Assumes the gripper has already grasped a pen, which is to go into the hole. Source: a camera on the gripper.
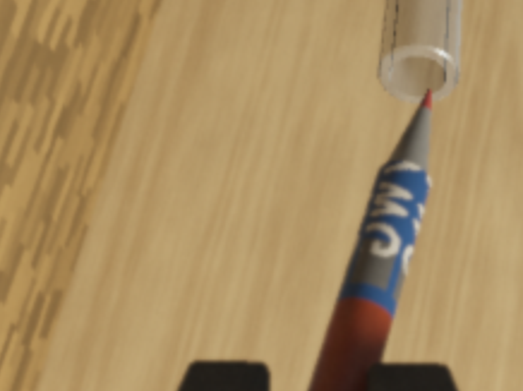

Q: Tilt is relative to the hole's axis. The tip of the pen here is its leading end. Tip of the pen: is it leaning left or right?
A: Right.

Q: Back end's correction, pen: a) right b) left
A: a

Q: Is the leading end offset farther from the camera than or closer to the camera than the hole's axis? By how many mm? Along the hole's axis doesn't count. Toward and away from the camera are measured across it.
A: 0.1 mm farther
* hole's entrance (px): (417, 76)
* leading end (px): (429, 91)
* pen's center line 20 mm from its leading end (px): (396, 201)
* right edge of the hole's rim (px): (446, 78)
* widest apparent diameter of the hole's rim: 56 px
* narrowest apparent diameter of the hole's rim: 40 px
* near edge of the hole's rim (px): (419, 56)
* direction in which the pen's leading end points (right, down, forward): [0.27, -0.75, 0.60]
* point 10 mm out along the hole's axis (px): (414, 129)
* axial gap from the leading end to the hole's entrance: 2.5 mm
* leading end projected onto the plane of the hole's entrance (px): (430, 78)
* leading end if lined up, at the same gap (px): (416, 89)
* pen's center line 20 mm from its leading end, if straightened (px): (422, 204)
